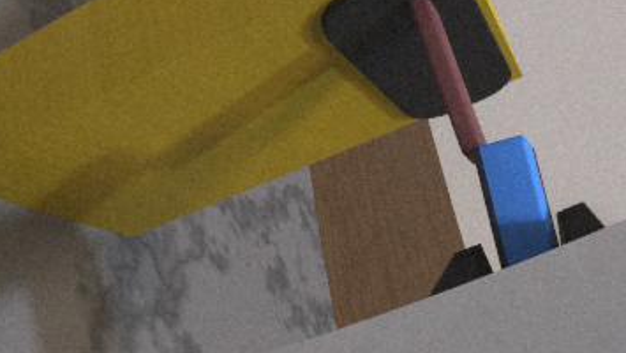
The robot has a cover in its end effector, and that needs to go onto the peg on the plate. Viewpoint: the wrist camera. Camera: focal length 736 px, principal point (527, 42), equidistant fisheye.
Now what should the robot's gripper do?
Swing the cover's rear end 7 degrees right and 7 degrees closer to the camera, pivoting on its leading end. Shift the cover 5.3 mm left and 15.9 mm farther from the camera. Then push it straight on.

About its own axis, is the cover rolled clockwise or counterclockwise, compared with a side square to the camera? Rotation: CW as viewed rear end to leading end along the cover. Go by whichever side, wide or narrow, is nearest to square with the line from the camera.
counterclockwise
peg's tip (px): (478, 158)
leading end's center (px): (504, 147)
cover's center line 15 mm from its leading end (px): (524, 229)
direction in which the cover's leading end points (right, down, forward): [-0.24, -0.92, 0.30]
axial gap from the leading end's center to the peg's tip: 4.6 mm
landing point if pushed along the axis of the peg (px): (495, 125)
